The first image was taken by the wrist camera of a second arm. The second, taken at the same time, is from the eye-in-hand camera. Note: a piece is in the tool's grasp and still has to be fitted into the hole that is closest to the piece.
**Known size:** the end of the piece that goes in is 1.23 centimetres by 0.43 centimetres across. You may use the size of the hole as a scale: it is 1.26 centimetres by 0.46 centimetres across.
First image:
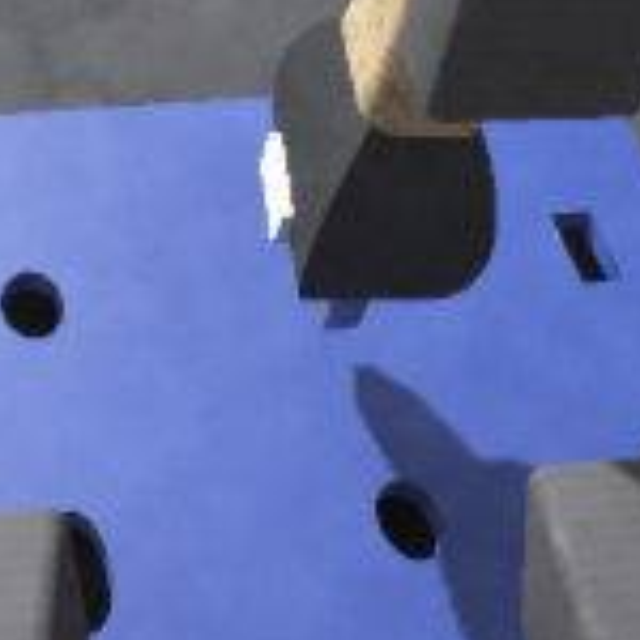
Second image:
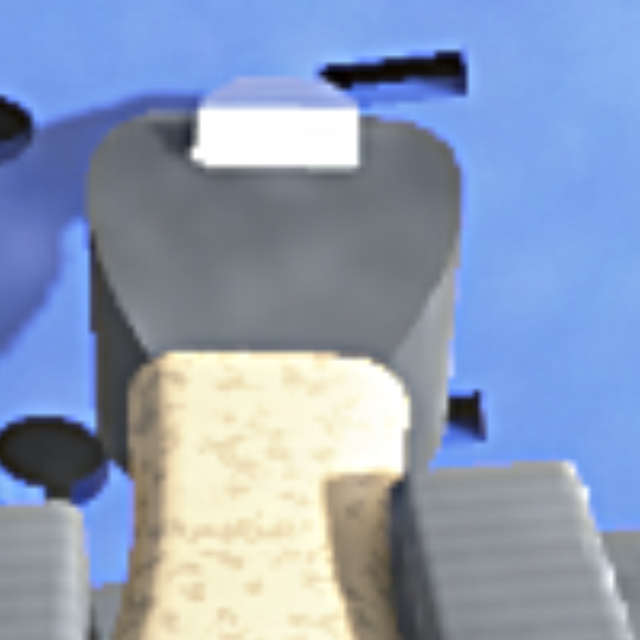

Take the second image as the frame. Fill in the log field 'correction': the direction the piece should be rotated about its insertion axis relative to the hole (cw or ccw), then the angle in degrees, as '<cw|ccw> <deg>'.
ccw 7.0
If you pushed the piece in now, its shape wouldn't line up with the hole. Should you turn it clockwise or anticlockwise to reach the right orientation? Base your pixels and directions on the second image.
Turn it anticlockwise.
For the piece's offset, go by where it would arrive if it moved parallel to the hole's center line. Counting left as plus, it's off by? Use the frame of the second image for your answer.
9 mm
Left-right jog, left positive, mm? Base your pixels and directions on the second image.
-9 mm
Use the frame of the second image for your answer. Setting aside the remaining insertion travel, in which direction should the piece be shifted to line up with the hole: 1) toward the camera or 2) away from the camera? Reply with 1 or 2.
2
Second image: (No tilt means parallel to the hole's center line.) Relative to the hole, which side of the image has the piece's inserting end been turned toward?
Right
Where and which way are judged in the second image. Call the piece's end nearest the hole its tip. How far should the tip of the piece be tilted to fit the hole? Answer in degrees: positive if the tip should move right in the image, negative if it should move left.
-4.8°
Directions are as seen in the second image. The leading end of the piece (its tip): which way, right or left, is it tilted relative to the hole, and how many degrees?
Right, 4.8°
